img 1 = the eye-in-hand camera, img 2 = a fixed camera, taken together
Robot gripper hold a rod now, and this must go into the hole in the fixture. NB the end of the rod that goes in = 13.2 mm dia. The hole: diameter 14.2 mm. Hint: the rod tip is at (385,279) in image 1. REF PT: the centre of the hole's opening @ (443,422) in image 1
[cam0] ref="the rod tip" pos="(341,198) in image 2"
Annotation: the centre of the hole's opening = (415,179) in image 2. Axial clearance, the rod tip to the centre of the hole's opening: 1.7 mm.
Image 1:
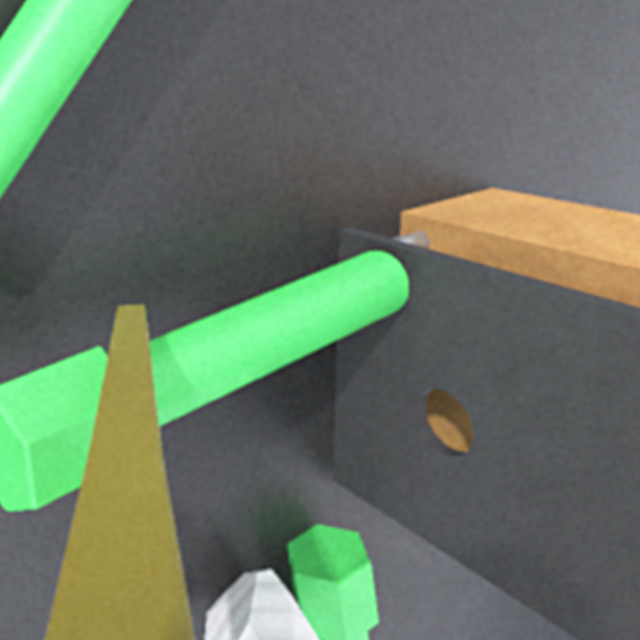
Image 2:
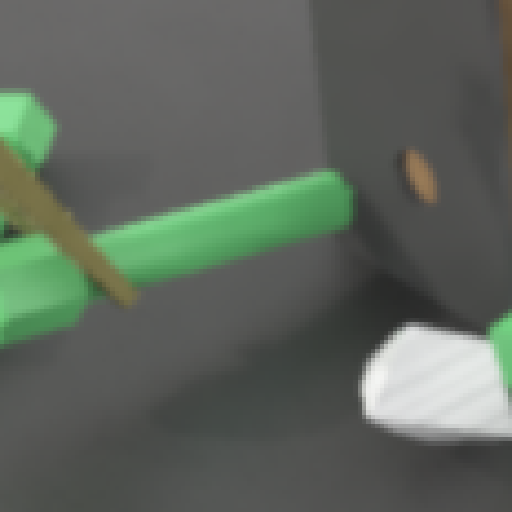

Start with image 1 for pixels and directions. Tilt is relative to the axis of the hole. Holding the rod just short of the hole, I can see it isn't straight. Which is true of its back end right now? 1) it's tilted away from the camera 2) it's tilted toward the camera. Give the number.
2
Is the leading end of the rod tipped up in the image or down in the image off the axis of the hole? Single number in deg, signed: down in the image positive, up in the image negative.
-5
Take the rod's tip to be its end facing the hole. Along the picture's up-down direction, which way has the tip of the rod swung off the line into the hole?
Upward
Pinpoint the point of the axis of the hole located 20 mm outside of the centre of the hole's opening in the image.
(371,453)
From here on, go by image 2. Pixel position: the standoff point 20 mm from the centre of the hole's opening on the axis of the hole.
(342,212)
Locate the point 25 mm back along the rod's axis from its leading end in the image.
(251,223)
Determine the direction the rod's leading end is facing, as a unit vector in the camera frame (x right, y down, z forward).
[0.73, -0.23, 0.65]
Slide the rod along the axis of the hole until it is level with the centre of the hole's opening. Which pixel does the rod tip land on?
(347,195)
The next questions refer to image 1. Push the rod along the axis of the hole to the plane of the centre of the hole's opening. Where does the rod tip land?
(391,277)
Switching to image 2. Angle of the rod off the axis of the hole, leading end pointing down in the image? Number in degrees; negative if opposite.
+7
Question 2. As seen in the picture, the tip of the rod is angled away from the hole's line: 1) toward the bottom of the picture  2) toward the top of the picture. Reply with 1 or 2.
1
